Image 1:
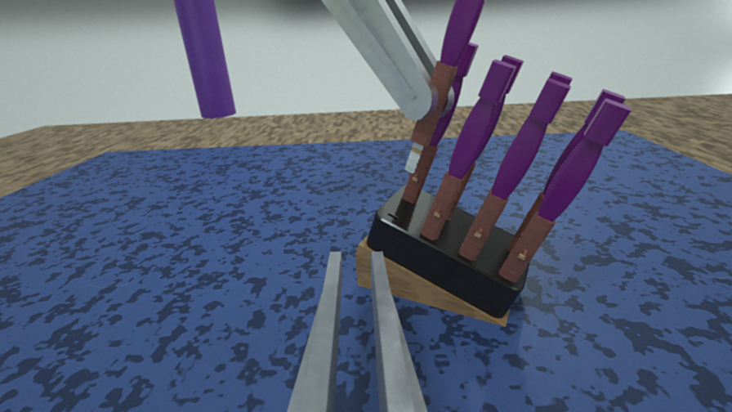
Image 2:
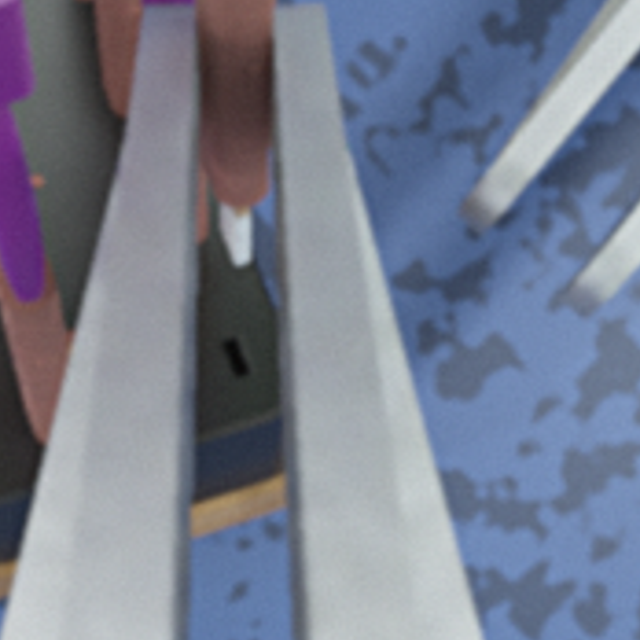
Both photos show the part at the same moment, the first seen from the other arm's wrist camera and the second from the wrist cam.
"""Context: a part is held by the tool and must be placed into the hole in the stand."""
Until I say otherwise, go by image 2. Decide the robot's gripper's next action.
It's lined up and straight, so push it straight in.

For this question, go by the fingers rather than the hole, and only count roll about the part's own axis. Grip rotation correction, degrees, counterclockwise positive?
-19.6°

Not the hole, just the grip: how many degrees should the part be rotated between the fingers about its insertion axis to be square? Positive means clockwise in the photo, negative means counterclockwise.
19.6°

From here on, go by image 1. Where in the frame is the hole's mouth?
(393, 216)

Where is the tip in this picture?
(409, 171)

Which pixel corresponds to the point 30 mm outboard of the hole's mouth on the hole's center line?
(412, 161)

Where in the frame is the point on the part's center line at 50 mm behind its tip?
(450, 55)

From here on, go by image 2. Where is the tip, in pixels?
(235, 246)

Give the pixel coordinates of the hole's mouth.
(236, 356)

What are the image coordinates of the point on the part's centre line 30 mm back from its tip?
(234, 74)

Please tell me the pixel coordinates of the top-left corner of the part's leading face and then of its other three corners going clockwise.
(221, 230), (234, 226), (249, 262), (236, 266)

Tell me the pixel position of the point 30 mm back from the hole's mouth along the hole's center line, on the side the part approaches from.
(235, 222)

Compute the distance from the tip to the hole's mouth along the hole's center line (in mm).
25.3 mm

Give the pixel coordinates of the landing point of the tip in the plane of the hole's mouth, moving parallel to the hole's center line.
(236, 356)

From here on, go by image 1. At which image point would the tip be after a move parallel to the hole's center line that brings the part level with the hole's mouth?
(393, 216)
